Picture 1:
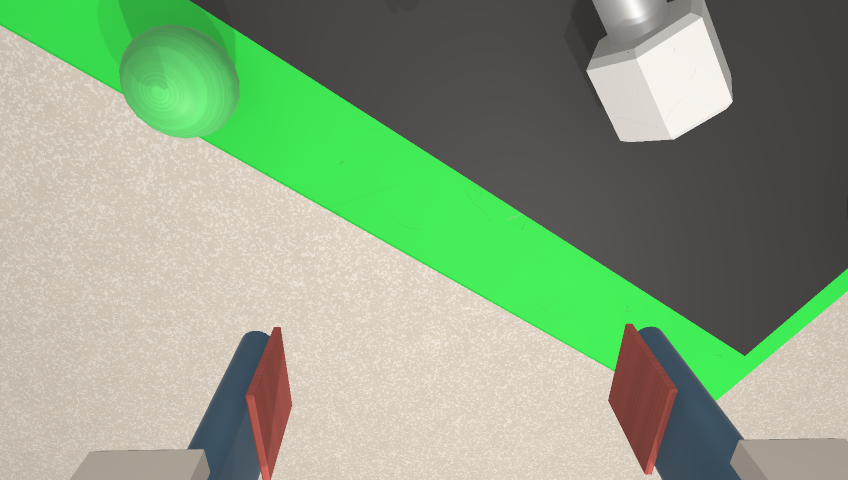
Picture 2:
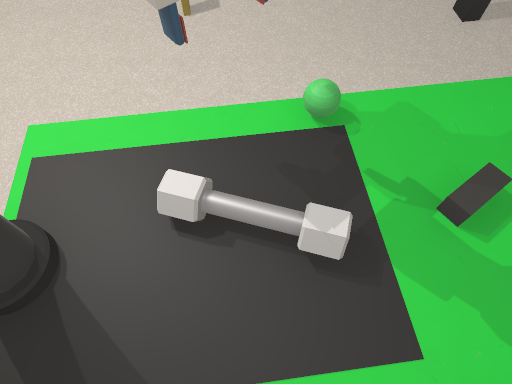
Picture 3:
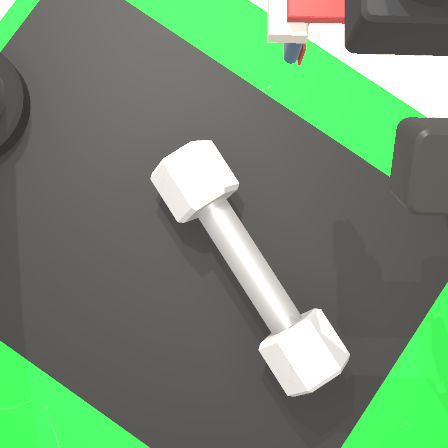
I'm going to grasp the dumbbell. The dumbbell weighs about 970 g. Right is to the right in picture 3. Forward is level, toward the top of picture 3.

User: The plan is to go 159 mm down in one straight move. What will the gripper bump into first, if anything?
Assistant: The table
